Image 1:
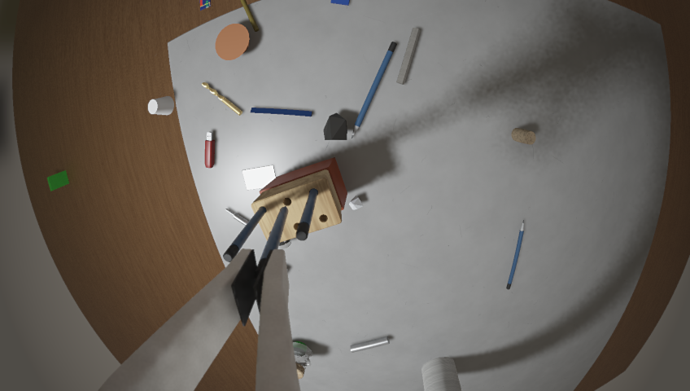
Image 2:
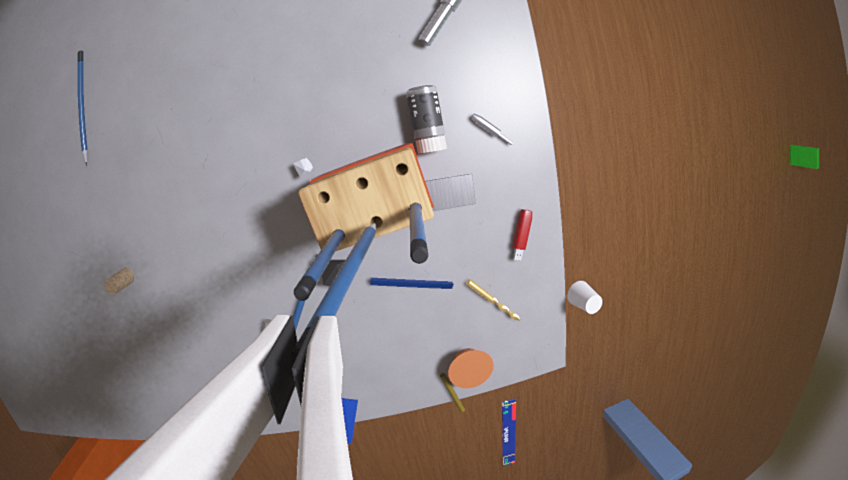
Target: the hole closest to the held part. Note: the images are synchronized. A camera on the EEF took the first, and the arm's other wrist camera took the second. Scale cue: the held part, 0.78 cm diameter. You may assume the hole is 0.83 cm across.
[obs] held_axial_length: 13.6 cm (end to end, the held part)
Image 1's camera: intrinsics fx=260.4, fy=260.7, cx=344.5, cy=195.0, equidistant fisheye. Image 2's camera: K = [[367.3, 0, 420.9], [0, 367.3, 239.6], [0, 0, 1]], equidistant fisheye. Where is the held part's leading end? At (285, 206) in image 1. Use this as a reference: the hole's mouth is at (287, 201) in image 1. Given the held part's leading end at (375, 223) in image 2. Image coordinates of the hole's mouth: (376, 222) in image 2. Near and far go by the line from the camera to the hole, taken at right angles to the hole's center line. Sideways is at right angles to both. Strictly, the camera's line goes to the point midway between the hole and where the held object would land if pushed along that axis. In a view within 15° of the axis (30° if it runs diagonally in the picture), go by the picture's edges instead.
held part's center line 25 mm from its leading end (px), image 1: (283, 213)
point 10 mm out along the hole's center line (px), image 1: (285, 205)
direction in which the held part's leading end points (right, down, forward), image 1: [-0.13, -0.20, 0.97]
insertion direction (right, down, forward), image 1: [-0.03, -0.29, 0.96]
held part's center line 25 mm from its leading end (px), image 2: (367, 236)
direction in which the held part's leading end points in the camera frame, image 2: [0.07, -0.37, 0.93]
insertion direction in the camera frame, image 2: [-0.03, -0.29, 0.96]
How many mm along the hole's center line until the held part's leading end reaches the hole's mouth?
Can't tell exactly from this far: about 0 to 23 mm. A closer look would help.
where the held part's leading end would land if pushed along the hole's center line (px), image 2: (376, 220)
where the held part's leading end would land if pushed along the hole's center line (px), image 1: (287, 203)
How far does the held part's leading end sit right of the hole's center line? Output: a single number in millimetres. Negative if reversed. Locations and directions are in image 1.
1
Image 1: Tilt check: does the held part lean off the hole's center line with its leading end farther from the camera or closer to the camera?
farther
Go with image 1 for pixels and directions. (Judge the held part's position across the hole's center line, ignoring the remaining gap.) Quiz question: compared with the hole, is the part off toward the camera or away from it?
Away from it
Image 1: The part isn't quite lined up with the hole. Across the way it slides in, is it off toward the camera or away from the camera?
away
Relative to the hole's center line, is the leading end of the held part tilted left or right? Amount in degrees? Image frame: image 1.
2 degrees left
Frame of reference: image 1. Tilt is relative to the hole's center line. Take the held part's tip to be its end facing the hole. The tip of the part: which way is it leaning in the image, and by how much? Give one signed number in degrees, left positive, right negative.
2°
